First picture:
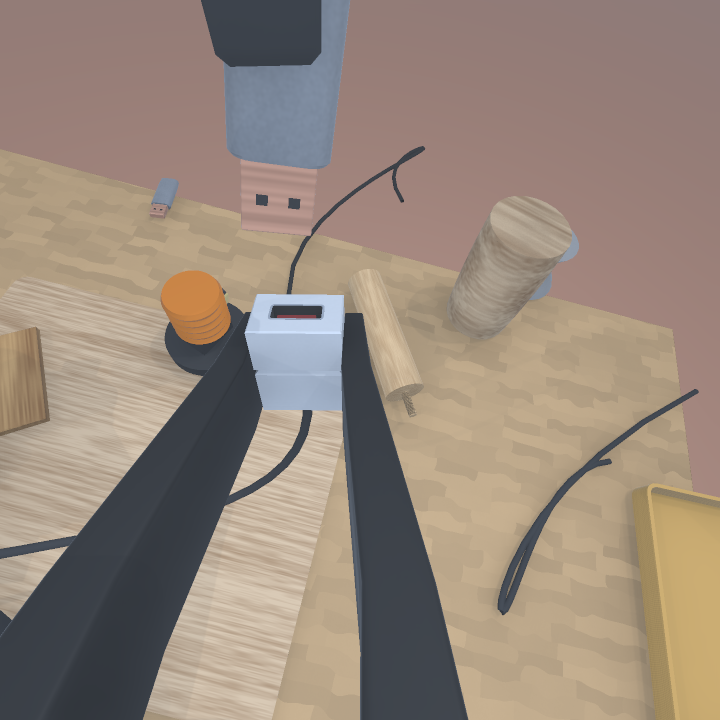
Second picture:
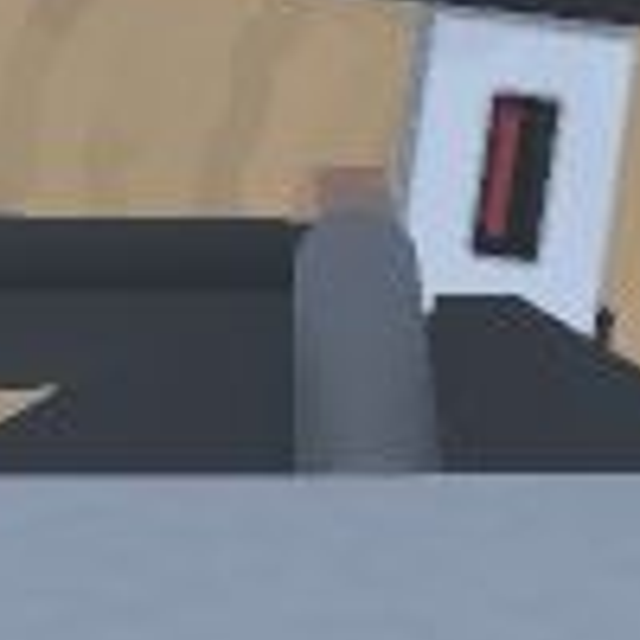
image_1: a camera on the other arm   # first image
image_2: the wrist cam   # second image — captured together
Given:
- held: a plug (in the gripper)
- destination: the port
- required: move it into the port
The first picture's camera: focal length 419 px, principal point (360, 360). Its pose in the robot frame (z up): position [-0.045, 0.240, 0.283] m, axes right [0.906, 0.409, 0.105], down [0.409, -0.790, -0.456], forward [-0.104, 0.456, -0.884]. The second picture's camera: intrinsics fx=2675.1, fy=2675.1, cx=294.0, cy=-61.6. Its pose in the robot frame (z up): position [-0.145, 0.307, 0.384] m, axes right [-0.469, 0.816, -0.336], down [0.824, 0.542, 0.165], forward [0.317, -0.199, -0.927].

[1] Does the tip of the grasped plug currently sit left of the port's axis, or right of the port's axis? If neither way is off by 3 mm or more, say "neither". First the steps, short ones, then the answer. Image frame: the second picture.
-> Leading end at (353, 251), port at (515, 177)
Gap along the axis ≈ 28.6 mm
Pushed straight in, it lands at (353, 164)
Its miss has a component of 161.8 px left
Scale that way ≈ 13.3 px/mm
Offset = 161.8 / 13.3 = 12.2 mm
=> left
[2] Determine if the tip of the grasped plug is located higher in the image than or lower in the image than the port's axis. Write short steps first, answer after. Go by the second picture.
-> Leading end at (353, 251), port at (515, 177)
Gap along the axis ≈ 28.6 mm
Pushed straight in, it lands at (353, 164)
Its miss has a component of 11.8 px up in the image
Scale that way ≈ 13.08 px/mm
Offset = 11.8 / 13.08 = 0.9 mm
=> higher
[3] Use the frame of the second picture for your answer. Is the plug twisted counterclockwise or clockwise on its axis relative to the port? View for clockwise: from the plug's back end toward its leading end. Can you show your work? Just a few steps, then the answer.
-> Across its leading end, its midline runs from (318, 252) to (388, 251)
Matched to the port, that would run from (318, 247) to (387, 255)
So it's rolled about 9° counterclockwise
=> counterclockwise
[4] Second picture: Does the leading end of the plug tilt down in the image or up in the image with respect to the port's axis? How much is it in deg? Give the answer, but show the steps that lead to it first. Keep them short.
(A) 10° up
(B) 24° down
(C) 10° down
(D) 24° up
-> Leading end at (353, 251)
20 mm back along its center line: (360, 388)
If it were straight, that would be at (352, 331)
The difference has a component of 58.5 px down in the image
At about 17.02 px/mm, that's 58.5 / 17.02 = 3.4 mm
Its back end leans asin(3.4 / 20) = 10° that way, so its leading end points up in the image
=> A
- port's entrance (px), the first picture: (296, 311)
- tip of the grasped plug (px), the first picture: (276, 227)
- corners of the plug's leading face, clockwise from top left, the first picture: (242, 218), (309, 225), (311, 237), (241, 230)
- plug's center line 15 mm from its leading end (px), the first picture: (280, 137)
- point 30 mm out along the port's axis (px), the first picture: (281, 191)
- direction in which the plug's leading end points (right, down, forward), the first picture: [-0.17, 0.73, 0.66]
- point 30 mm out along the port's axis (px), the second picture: (543, 271)
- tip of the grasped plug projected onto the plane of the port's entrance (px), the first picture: (293, 345)
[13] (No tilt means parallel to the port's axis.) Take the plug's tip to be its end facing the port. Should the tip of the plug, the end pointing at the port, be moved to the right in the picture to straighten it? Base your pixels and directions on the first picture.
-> Yes
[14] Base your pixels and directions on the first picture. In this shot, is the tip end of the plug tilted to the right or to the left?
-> It's tilted to the left.
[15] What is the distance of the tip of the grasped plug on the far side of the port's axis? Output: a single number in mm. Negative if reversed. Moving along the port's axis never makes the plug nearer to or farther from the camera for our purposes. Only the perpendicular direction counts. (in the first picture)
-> -12.1
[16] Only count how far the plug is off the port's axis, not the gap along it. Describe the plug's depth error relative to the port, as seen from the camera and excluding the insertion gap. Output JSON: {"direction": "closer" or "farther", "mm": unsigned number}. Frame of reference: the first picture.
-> {"direction": "closer", "mm": 12.1}
